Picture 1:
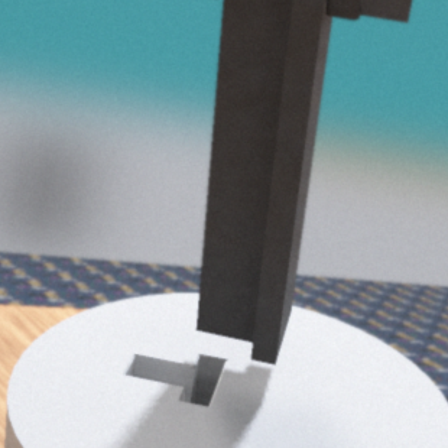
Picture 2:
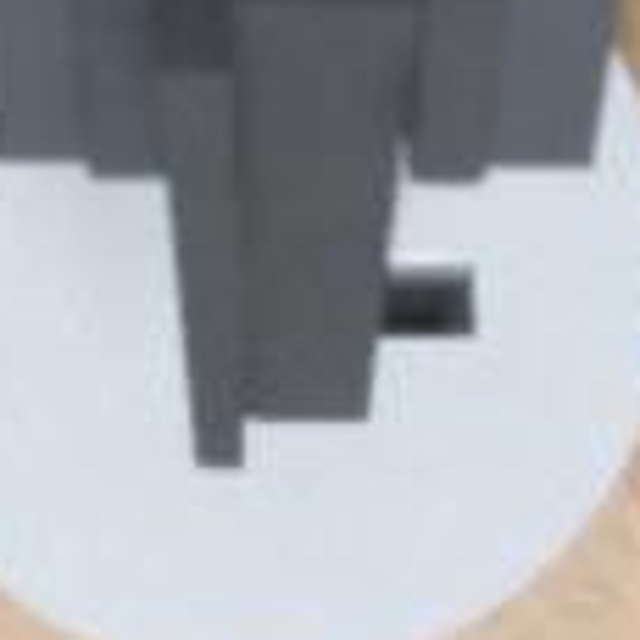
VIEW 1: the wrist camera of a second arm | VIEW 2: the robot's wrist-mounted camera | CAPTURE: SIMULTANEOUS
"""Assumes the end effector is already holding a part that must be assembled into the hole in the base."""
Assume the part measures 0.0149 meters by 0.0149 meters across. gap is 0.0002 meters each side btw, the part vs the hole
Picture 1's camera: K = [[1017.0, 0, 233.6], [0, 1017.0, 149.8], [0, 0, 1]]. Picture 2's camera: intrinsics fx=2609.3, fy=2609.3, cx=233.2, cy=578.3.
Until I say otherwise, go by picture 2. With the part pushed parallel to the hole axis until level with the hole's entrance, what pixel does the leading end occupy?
[282, 394]

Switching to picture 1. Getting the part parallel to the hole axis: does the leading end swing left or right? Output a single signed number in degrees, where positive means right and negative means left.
-2

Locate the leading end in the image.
[241, 328]

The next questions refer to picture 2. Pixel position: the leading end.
[282, 386]

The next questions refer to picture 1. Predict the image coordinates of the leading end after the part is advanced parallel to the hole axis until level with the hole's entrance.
[237, 359]

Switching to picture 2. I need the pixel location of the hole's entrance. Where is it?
[388, 298]

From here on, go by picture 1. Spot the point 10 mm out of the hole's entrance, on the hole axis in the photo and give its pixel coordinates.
[179, 320]

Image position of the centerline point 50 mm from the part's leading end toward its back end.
[270, 68]

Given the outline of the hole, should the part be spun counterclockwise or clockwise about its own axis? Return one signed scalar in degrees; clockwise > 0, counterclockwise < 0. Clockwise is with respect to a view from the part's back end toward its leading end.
-2

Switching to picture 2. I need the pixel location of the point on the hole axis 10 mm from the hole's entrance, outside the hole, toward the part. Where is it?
[394, 281]

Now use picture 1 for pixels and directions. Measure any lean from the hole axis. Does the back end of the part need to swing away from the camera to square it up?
Yes

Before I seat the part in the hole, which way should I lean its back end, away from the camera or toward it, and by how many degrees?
Away from the camera, by 11 degrees.

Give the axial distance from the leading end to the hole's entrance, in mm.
6 mm

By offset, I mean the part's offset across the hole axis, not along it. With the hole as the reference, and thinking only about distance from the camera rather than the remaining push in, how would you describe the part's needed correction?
Closer to the camera

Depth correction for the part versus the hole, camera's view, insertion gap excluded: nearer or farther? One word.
nearer

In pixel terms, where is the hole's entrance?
[173, 373]

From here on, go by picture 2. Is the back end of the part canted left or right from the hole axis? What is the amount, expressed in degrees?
0°

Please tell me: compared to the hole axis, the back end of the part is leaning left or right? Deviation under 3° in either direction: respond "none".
none
